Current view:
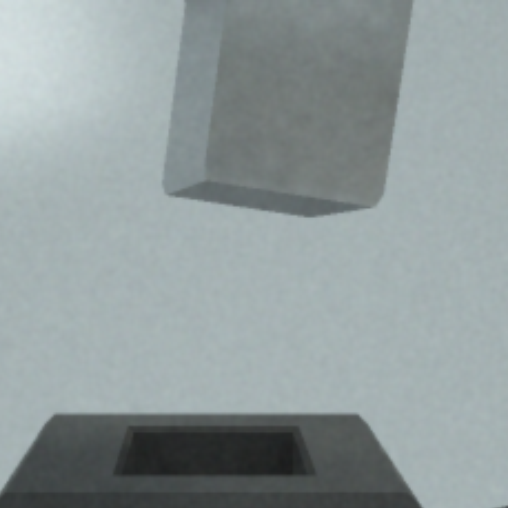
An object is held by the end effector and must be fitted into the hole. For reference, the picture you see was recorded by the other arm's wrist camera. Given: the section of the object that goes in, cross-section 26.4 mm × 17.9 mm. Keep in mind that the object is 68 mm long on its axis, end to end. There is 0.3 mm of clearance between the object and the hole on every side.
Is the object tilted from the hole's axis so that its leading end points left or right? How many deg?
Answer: 8° left
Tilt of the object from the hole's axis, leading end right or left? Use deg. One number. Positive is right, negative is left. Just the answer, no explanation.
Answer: -8
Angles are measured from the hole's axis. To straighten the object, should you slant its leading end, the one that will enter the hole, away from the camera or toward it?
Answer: away
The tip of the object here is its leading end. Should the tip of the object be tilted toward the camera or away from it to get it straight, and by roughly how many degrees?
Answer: Away from the camera, 5°
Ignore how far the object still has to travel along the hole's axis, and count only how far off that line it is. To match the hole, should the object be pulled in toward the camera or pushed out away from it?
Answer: Pulled in
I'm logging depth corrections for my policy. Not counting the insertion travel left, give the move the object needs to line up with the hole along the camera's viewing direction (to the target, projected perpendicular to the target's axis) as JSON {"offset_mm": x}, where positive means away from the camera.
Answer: {"offset_mm": -4.6}
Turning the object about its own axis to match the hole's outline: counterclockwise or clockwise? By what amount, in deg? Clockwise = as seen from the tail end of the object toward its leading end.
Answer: 10° clockwise
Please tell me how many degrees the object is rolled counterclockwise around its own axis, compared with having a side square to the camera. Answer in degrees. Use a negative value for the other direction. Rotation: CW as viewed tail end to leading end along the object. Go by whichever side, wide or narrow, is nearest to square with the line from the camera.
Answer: 12
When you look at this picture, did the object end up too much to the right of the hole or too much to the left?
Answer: right
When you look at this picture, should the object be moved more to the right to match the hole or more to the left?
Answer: left
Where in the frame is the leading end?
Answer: (263, 200)
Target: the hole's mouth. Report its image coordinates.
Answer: (214, 448)
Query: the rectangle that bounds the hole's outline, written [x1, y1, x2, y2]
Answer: [119, 427, 309, 474]
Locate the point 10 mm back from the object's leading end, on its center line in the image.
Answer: (276, 103)
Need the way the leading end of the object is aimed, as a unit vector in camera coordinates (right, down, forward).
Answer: [-0.14, 0.98, 0.15]
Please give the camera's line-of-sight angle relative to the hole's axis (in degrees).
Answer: 79
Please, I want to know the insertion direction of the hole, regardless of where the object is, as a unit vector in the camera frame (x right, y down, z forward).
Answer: [0.00, 0.97, 0.24]
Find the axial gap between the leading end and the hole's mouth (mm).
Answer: 25.6
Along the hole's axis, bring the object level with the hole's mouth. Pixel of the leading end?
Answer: (260, 441)
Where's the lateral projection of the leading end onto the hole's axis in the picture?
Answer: (214, 201)
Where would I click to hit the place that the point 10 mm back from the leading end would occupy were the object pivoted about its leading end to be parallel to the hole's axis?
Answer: (263, 101)
